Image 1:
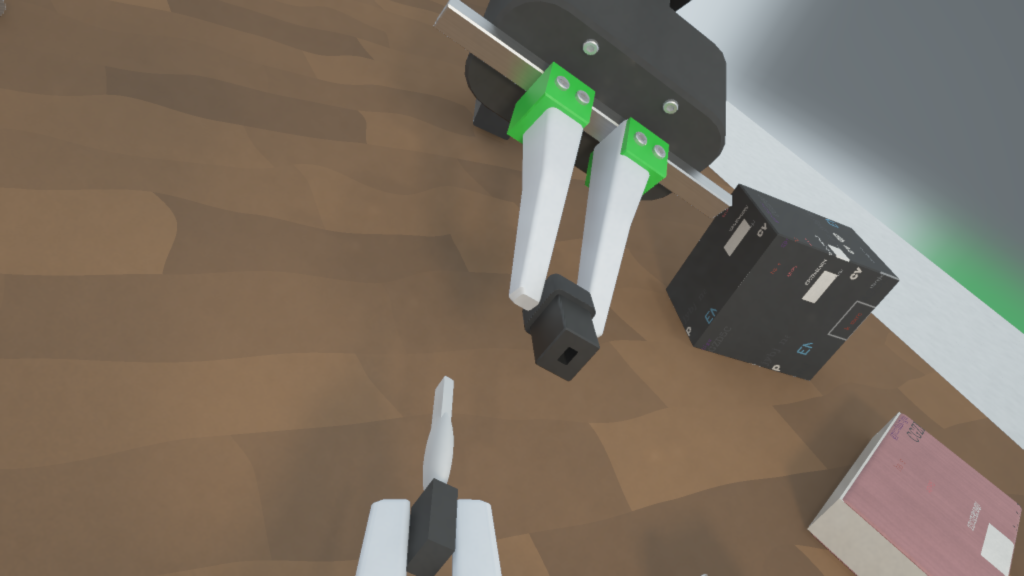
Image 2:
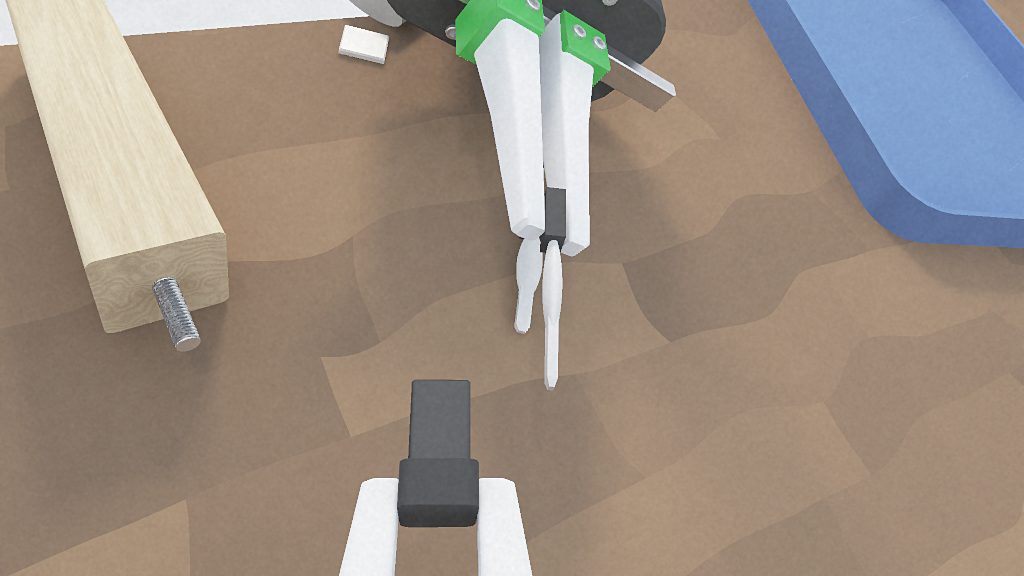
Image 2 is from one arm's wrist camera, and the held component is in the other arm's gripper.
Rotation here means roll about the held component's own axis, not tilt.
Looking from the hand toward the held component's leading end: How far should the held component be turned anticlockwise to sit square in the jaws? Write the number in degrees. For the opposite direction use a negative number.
29
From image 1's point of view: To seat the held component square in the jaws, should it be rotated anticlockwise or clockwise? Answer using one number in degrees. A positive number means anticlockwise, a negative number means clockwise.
29
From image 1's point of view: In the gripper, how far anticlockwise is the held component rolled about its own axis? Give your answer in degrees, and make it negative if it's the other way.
-29
